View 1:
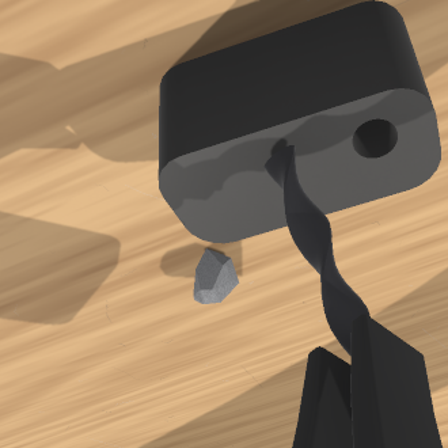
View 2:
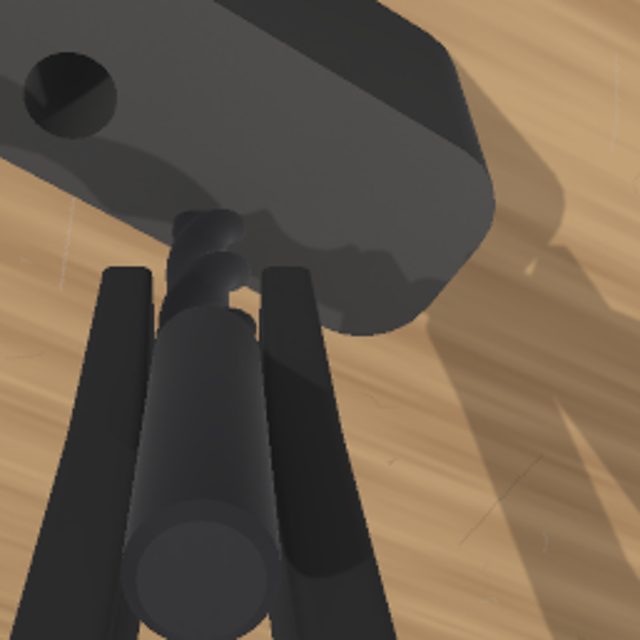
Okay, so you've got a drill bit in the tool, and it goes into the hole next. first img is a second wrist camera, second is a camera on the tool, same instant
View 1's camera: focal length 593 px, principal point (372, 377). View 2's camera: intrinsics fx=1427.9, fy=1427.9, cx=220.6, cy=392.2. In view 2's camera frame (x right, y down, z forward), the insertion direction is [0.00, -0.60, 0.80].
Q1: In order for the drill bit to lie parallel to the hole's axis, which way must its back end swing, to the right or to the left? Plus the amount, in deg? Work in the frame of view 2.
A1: 2.1 degrees right

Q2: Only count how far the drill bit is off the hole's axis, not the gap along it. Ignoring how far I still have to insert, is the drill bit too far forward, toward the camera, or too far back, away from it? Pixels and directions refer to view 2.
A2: It's too far back.

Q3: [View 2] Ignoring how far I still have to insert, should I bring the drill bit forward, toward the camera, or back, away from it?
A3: I should bring it forward.

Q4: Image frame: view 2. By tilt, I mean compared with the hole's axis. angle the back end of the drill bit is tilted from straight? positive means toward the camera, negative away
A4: +18.9°
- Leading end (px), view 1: (279, 157)
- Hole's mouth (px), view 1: (375, 139)
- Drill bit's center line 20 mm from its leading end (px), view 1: (307, 222)
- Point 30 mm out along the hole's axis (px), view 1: (396, 223)
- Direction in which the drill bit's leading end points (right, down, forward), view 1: [-0.38, -0.89, 0.24]
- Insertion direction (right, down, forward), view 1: [-0.17, -0.86, 0.49]
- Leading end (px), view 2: (209, 227)
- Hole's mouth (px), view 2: (70, 96)
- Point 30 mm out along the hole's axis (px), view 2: (48, 213)
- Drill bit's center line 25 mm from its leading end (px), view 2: (208, 269)
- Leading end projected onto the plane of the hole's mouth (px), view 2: (209, 217)
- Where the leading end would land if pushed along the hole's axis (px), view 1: (278, 149)

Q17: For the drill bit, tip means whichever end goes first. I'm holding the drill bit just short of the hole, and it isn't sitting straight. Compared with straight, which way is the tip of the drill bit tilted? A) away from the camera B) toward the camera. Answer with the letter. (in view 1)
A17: B

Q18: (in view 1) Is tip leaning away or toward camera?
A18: toward
